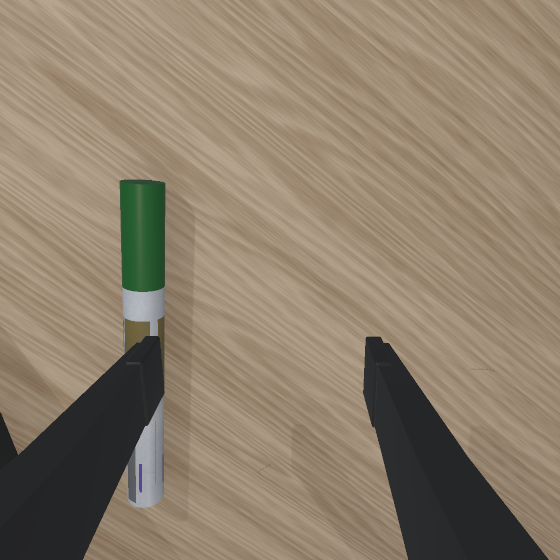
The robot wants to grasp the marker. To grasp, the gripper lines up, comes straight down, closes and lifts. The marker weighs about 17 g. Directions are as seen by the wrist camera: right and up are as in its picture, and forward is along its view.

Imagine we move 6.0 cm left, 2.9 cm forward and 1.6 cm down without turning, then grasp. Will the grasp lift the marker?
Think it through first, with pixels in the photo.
Open fingertips: (22, 392) and (188, 393)
Their height above the table: 2.9 cm
Way in: clear.
Between the pads: nothing. They close 1.3 cm short of it.
Answer: No

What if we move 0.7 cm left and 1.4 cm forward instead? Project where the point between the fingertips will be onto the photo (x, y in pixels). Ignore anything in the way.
(245, 357)

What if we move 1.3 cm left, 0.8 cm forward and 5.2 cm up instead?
(224, 204)

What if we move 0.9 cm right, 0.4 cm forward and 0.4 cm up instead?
(292, 351)

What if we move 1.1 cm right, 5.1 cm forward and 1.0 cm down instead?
(294, 367)

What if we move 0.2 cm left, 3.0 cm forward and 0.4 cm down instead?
(261, 361)

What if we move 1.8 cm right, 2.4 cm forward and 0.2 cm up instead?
(314, 348)

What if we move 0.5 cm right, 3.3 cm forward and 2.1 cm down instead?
(278, 404)

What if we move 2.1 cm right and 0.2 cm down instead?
(329, 370)
